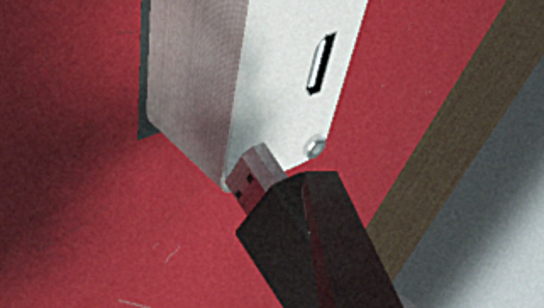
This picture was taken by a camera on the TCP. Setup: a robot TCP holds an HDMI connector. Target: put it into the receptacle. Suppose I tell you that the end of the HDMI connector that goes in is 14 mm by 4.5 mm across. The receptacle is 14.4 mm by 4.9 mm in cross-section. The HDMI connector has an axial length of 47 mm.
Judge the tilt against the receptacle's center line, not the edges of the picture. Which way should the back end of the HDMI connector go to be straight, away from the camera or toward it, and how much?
Toward the camera, 14 degrees.
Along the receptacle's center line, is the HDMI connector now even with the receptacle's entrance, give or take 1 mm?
No
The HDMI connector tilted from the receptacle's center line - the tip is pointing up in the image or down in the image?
Up
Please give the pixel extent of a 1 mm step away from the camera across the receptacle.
2.5
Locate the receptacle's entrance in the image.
(319, 65)
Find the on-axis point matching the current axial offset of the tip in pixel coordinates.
(357, 92)
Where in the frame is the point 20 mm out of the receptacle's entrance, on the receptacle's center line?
(388, 114)
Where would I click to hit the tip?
(241, 164)
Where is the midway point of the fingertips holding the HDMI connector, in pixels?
(306, 254)
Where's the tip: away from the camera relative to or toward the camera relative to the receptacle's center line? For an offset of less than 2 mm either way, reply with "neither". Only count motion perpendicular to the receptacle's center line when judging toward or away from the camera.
Toward
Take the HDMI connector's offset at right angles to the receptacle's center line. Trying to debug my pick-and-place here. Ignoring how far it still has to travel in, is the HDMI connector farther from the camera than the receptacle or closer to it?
Closer
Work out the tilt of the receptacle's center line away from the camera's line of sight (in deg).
58°
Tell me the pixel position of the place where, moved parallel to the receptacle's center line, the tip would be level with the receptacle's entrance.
(205, 132)
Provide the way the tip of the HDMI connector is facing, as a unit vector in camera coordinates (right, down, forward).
[-0.52, -0.83, 0.21]
